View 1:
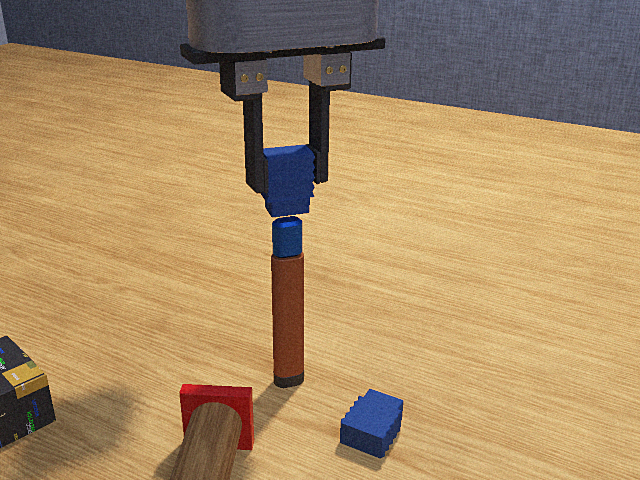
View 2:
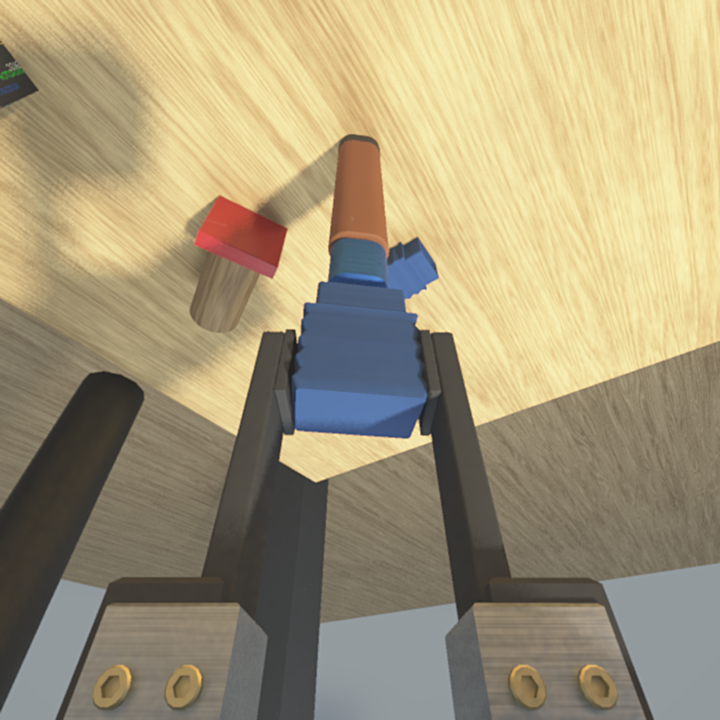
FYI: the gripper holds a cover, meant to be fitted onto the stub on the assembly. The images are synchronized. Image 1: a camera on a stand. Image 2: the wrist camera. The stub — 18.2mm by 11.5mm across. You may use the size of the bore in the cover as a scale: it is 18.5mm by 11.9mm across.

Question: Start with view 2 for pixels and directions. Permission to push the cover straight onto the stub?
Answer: Yes. It's lined up and straight, so slide it straight on.
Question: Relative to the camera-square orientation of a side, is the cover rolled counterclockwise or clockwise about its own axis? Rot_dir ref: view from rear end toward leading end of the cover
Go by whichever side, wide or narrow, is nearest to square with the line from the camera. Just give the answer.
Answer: Clockwise
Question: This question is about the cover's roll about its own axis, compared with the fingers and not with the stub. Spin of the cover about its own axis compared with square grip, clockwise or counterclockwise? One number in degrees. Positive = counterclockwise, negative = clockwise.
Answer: -7
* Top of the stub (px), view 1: [287, 219]
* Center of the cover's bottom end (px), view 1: [287, 210]
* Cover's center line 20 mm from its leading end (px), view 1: [286, 177]
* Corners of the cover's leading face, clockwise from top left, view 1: [264, 206], [301, 202], [310, 213], [271, 218]
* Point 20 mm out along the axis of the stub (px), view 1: [286, 187]
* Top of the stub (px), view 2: [358, 295]
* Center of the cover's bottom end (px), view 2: [357, 308]
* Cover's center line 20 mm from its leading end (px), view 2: [357, 361]
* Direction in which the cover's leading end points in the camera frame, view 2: [0.00, -0.72, 0.69]
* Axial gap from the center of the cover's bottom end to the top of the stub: 6.0 mm
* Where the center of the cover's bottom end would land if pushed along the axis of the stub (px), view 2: [358, 295]
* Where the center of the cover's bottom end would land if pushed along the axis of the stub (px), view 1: [287, 219]
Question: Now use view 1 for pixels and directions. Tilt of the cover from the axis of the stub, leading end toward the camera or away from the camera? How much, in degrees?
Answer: 0°
